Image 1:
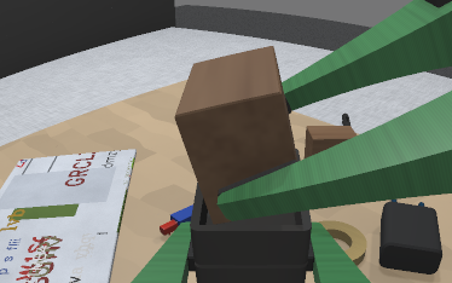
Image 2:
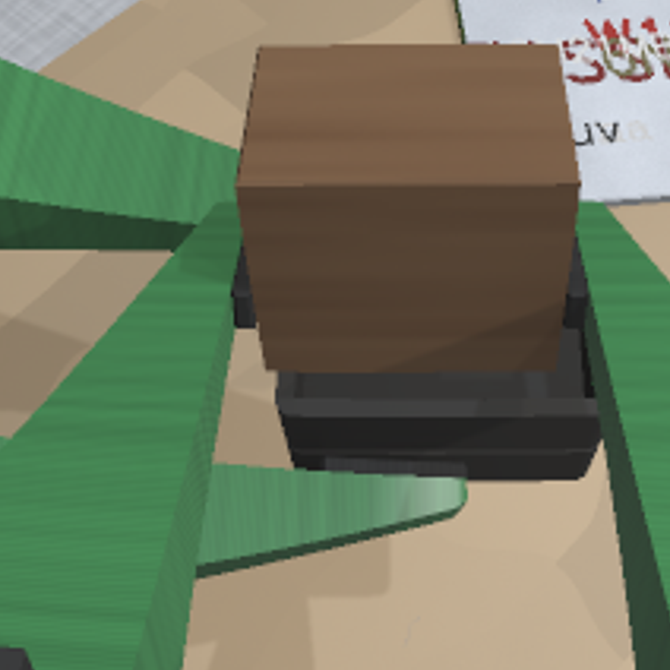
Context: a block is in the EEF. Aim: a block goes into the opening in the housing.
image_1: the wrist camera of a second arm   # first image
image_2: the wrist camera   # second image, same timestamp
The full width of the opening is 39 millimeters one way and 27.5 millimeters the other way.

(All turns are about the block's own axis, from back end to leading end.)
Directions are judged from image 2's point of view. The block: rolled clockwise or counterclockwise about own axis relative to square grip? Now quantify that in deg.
0°

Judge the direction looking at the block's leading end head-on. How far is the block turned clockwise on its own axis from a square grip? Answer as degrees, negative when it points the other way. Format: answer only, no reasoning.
0

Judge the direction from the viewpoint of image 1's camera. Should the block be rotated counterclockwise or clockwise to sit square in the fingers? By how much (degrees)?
0°

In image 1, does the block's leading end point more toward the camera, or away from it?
Away
